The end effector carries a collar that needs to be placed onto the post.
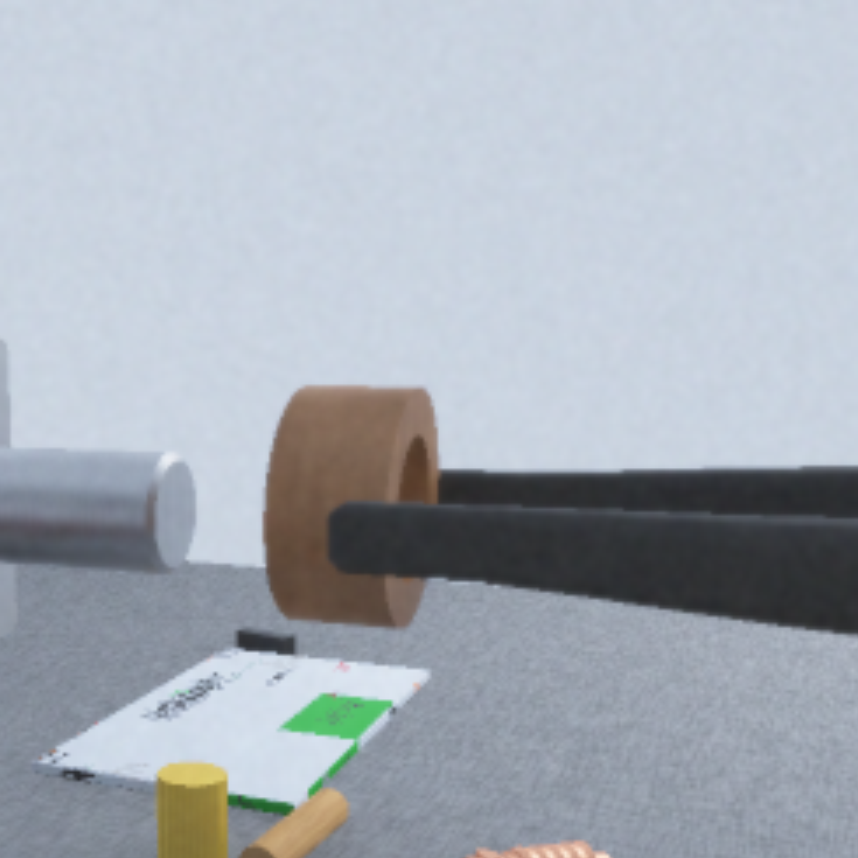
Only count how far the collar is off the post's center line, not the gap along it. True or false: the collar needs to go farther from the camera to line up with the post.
True

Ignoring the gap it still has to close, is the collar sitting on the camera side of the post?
Yes

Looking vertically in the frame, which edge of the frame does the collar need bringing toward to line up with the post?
The bottom edge

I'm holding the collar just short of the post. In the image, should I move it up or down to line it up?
down

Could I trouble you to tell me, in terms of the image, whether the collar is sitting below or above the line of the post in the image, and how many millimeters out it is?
Above, 2 mm
